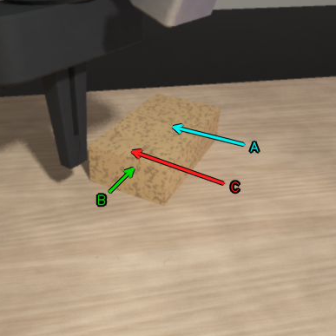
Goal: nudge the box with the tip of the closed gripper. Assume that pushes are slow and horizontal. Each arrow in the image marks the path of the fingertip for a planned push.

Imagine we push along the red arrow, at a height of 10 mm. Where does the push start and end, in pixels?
From (223, 183) to (133, 151)

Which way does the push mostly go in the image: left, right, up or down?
left

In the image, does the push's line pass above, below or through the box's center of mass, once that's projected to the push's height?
Below it

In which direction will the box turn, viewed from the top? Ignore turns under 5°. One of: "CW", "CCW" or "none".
CW
